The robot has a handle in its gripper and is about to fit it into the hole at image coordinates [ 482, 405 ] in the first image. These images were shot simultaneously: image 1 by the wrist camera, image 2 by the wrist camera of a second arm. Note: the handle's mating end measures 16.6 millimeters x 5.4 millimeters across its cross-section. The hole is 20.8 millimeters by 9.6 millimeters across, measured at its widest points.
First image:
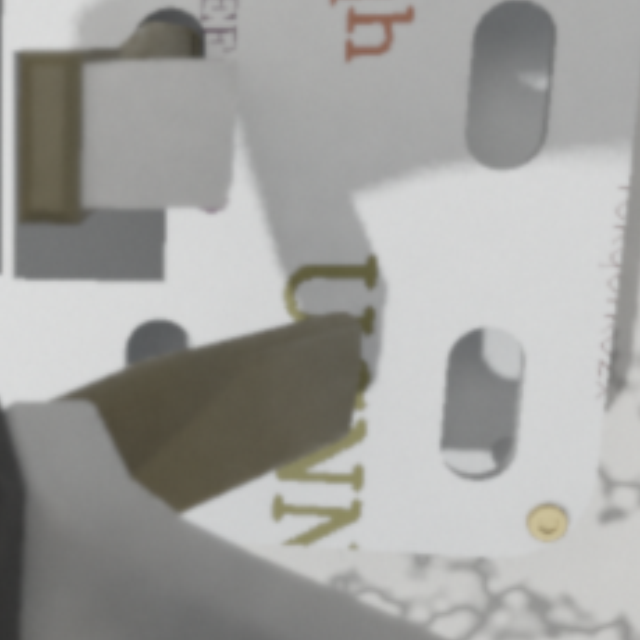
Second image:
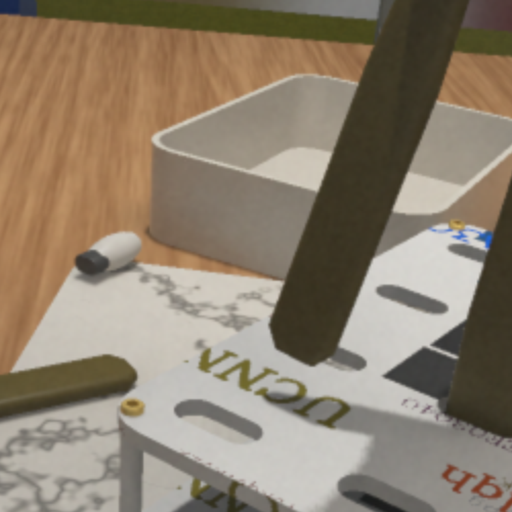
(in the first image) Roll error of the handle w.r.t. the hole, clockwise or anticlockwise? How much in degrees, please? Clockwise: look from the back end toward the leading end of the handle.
Clockwise, 2°
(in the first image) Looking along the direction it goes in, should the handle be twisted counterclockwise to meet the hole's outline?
Yes.
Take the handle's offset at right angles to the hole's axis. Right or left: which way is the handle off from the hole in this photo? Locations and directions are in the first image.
It's off to the left.
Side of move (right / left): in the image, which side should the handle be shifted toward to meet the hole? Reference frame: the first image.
Right
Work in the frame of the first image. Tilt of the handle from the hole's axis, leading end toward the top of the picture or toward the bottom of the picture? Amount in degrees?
Down, 3°
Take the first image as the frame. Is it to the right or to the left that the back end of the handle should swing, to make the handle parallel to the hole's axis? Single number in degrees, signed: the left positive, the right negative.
-21
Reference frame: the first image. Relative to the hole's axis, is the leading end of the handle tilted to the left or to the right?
Right
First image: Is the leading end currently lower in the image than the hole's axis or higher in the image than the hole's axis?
Higher
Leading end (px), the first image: [346, 373]
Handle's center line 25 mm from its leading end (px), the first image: [272, 400]
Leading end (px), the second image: [294, 357]
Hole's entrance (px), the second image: [218, 420]
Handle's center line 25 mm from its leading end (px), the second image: [338, 242]
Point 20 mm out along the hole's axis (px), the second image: [225, 334]
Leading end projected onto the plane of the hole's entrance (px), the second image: [289, 399]
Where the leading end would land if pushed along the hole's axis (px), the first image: [342, 357]
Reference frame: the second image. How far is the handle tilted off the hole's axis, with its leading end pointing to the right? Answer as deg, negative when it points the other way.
-14
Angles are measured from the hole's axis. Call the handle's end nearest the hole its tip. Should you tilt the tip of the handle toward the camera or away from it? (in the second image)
away
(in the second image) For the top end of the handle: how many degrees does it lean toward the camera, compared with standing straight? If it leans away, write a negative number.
-16°
